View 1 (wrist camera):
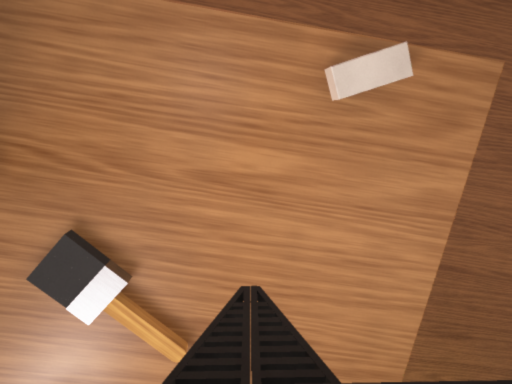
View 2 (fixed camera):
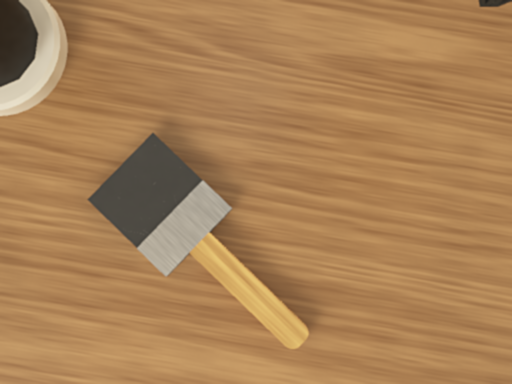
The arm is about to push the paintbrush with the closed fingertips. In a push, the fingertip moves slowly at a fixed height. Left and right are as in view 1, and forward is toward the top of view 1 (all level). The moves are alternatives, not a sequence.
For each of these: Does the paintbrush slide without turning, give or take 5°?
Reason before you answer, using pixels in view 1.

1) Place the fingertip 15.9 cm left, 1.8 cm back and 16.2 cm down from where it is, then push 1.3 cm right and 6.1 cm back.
Center of mass: [103, 295]
Path: [73, 214] to [96, 274]
Looking along the push, its line passes 0.1 cm right of the center of mass.
The fingertip meets that side 55° from head-on, so it slides along it, and the force ends up right of the center of mass.
That turns it counterclockwise.
Answer: No

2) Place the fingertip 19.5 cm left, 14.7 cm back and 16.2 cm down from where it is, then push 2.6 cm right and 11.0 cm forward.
Center of mass: [103, 295]
Path: [54, 337] to [65, 233]
Looking along the push, its line passes 4.2 cm left of the center of mass.
Pushing on the left turns it clockwise.
Answer: No

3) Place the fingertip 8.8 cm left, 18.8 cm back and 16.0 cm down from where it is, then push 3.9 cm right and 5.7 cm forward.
Center of mass: [103, 295]
Path: [165, 371] to [201, 322]
Looking along the push, its line passes 9.4 cm right of the center of mass.
Pushing on the right turns it counterclockwise.
Answer: No
